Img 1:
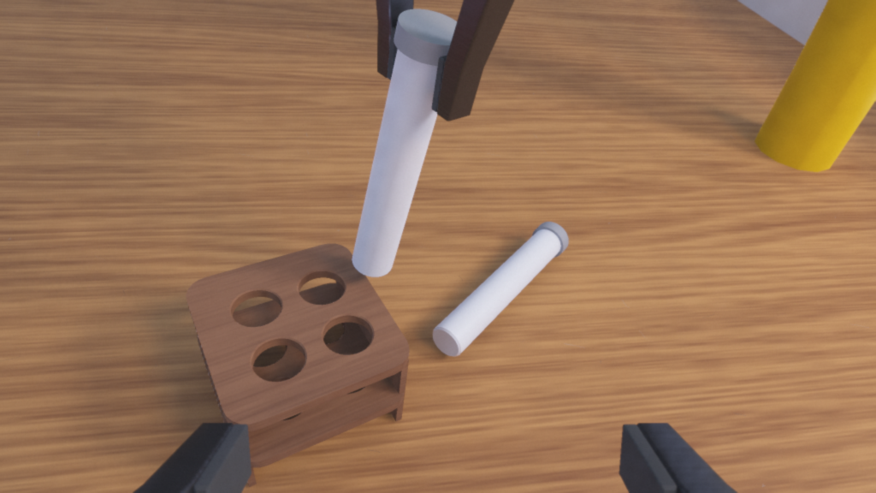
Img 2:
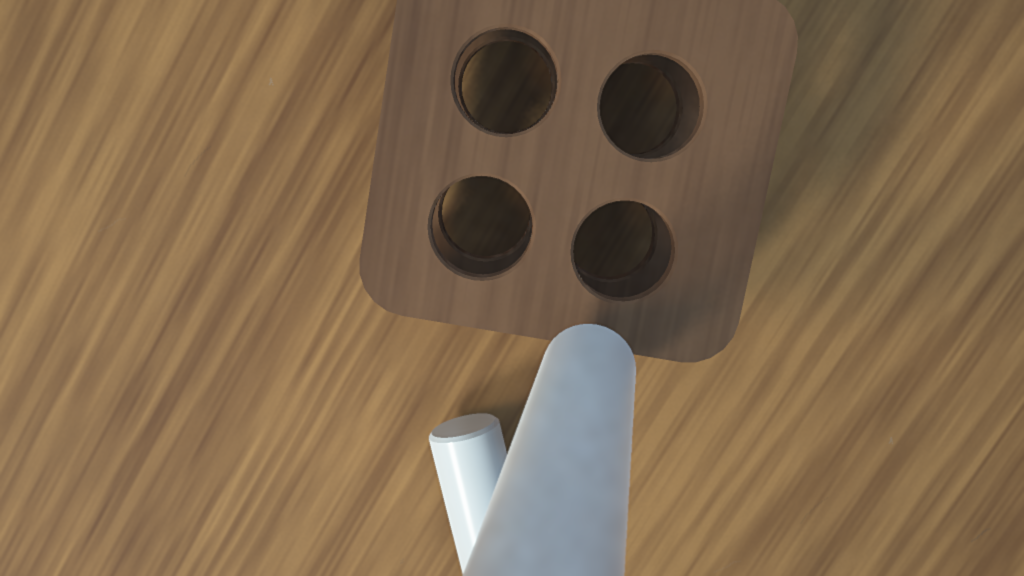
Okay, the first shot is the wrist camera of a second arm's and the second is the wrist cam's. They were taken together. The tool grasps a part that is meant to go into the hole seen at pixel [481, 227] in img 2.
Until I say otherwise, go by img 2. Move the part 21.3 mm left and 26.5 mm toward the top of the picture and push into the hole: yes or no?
No. Tilt the part's rear end 8° right and 4° toward the top of the picture, pivoting on its tip. Then make that move, and slide it straight in.

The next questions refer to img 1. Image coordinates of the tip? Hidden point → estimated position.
[372, 262]

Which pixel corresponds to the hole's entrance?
[347, 333]

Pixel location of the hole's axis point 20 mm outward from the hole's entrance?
[348, 301]

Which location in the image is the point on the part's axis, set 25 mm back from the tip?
[382, 223]

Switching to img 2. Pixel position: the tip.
[589, 367]

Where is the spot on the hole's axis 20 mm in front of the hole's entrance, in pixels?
[478, 239]

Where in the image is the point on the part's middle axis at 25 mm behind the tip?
[579, 412]

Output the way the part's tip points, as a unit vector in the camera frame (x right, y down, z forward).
[0.14, -0.23, 0.96]

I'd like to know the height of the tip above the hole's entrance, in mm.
9.6

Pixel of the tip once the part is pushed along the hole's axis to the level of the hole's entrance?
[585, 355]

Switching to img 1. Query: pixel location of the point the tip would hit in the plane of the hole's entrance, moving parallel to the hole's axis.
[371, 277]
